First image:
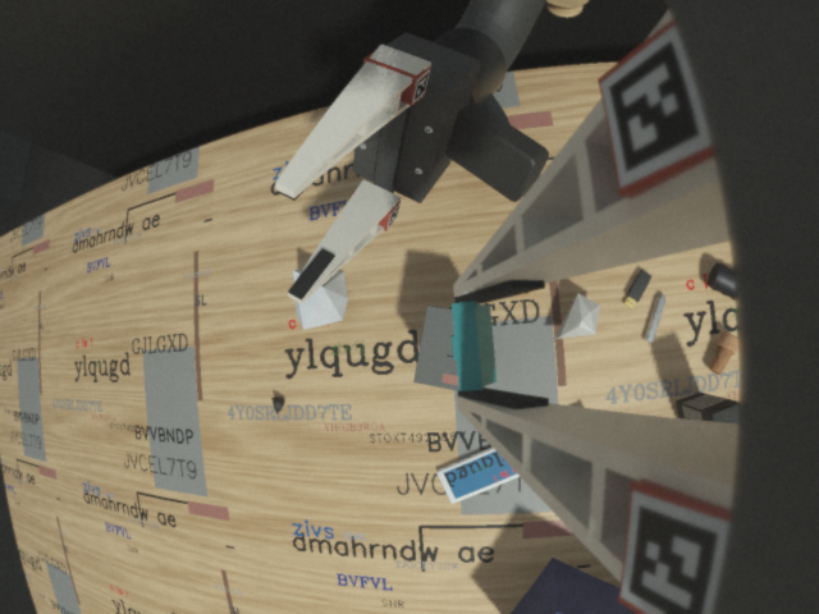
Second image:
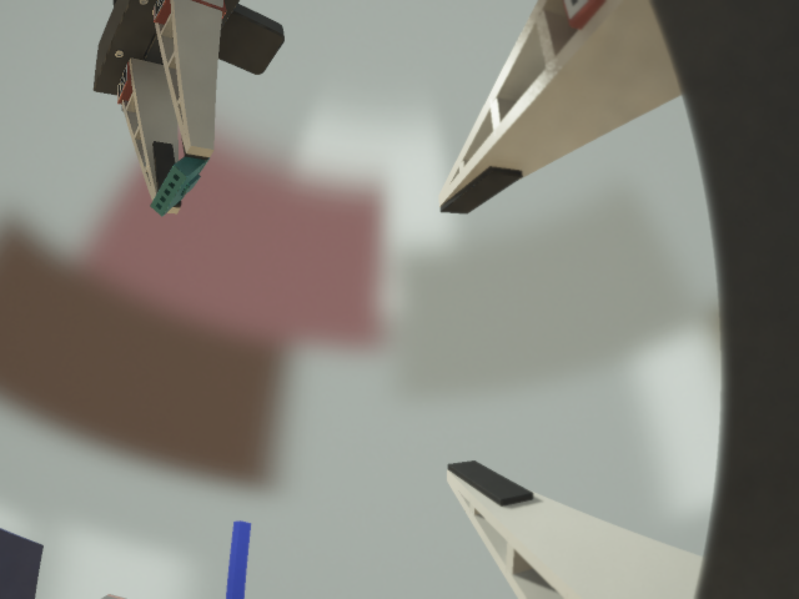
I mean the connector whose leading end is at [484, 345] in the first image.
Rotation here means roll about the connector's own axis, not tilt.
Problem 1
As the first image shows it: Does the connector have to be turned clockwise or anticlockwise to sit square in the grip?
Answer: Clockwise
